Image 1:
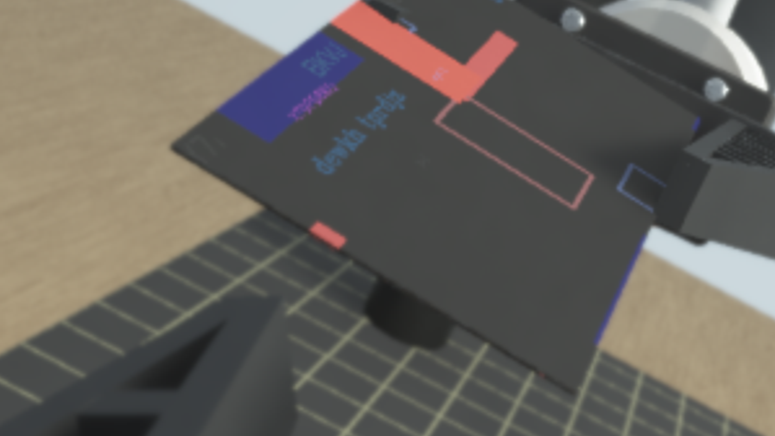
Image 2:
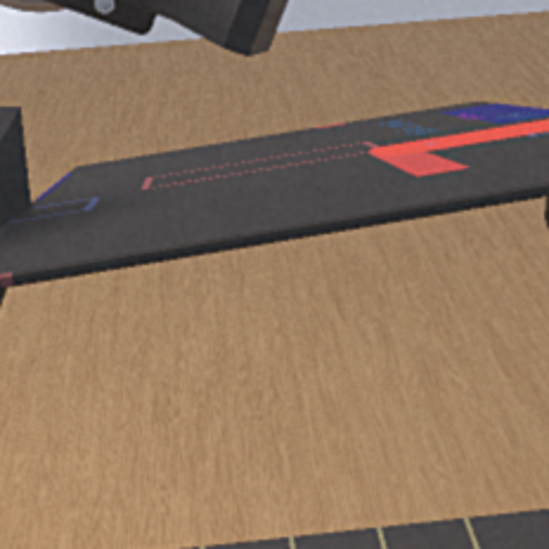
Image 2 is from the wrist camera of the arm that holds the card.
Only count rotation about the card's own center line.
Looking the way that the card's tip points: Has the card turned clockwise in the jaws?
no
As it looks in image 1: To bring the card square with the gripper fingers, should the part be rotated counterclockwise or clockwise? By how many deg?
9° counterclockwise
